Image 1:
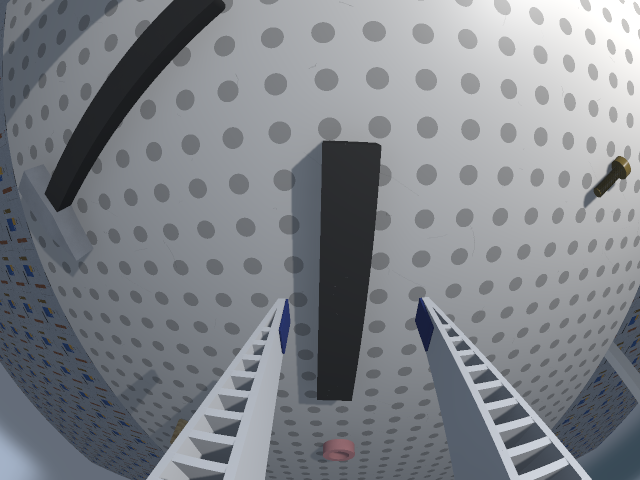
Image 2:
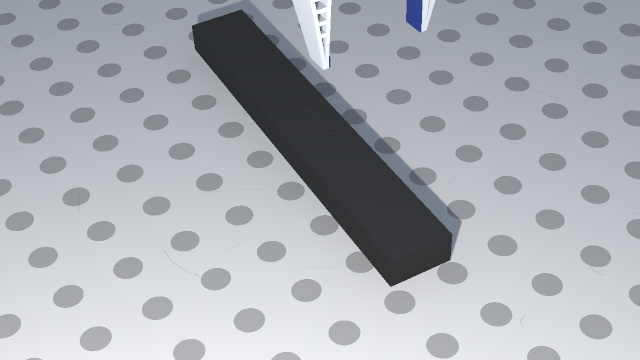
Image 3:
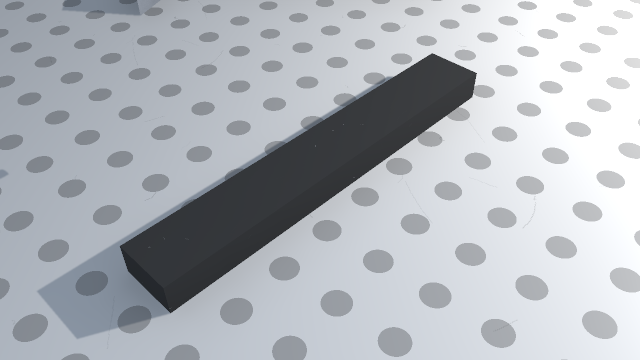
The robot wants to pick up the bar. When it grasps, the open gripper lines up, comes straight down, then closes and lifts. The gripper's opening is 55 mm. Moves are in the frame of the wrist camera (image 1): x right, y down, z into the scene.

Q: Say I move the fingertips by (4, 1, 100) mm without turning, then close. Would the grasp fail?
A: Yes

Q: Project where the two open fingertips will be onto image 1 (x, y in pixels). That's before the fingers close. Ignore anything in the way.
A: (308, 280) and (379, 280)

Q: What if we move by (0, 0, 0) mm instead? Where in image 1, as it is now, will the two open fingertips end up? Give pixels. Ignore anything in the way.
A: (289, 310) and (416, 309)
